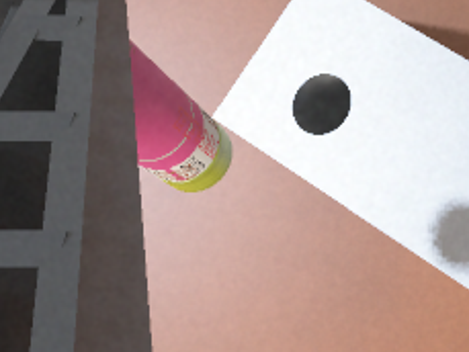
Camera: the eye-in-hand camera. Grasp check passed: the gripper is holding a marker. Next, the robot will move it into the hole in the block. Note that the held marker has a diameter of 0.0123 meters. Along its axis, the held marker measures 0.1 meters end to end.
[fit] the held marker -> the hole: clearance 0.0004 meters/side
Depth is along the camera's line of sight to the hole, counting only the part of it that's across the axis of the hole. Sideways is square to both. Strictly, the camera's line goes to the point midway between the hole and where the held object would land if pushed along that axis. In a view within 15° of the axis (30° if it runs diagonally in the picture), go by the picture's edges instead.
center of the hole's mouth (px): [321, 104]
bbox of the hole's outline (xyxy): [292, 73, 351, 135]
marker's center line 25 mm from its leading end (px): [151, 120]
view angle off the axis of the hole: 25.7 degrees
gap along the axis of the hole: 40.5 mm
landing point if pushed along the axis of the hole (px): [293, 191]
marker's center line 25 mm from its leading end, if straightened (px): [116, 127]
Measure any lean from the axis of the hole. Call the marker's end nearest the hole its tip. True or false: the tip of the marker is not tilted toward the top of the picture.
True
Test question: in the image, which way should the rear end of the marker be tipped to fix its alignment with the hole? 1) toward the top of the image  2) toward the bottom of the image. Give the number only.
2
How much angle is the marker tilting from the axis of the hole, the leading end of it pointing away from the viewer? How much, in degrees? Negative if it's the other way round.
+10.0
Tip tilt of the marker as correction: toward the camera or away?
As correction, the tip should be tilted 10.0° toward the camera.
